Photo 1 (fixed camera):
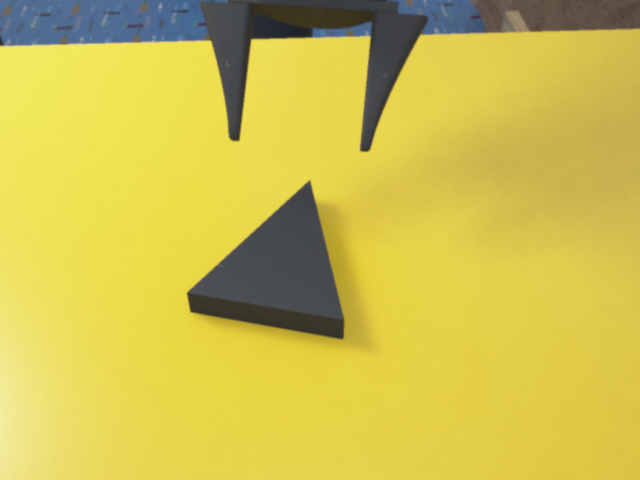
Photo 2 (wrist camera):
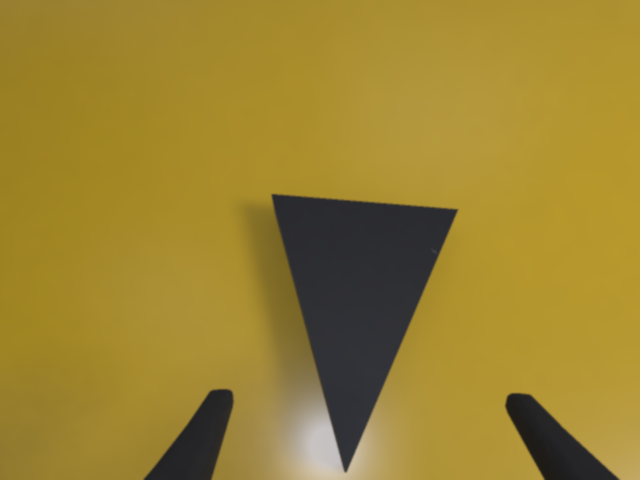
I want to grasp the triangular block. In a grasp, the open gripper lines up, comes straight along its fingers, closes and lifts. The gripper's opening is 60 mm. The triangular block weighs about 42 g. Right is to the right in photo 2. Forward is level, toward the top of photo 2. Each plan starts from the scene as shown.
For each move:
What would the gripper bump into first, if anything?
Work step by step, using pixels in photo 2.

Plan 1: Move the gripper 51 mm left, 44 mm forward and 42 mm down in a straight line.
Path of the gripper's tip: (369, 399) to (212, 289)
Height above the table: 46 mm to 5 mm
After 58 mm, a finger hits the triangular block at (334, 315).
Answer: The triangular block

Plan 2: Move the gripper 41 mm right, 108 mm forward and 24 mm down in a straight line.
Path of the gripper's tip: (369, 399) to (446, 128)
Height above the table: 46 mm to 22 mm
Nothing is in the way.
Answer: Nothing

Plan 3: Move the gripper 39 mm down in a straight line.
Path of the gripper's tip: (369, 399) to (356, 418)
Height above the table: 46 mm to 7 mm
Nothing is in the way.
Answer: Nothing

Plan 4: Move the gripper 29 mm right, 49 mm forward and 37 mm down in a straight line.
Path of the gripper's tip: (369, 399) to (429, 270)
Height above the table: 46 mm to 10 mm
After 57 mm, a finger hits the triangular block at (331, 287).
Answer: The triangular block

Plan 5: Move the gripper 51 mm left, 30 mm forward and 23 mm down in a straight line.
Path of the gripper's tip: (369, 399) to (190, 307)
Height above the table: 46 mm to 23 mm
Nothing is in the way.
Answer: Nothing
